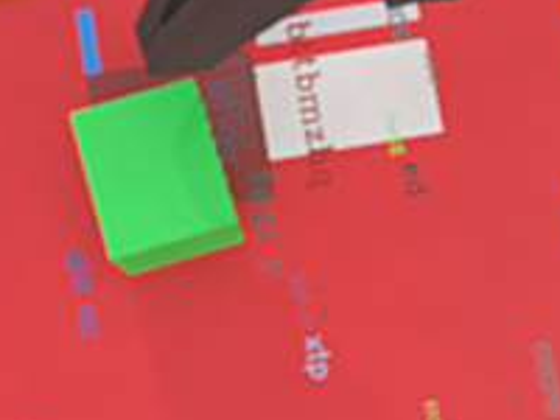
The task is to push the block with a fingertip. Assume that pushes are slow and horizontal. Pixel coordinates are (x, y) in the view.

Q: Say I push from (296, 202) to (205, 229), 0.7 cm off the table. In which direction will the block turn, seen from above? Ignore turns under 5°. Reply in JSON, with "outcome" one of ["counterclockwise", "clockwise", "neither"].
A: {"outcome": "clockwise"}
